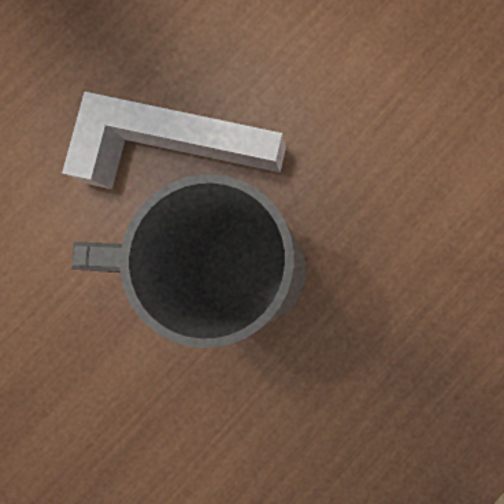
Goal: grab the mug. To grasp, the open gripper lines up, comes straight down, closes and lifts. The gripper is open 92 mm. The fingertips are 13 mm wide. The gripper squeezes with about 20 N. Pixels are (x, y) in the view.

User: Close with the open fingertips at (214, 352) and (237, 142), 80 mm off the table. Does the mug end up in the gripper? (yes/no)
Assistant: yes
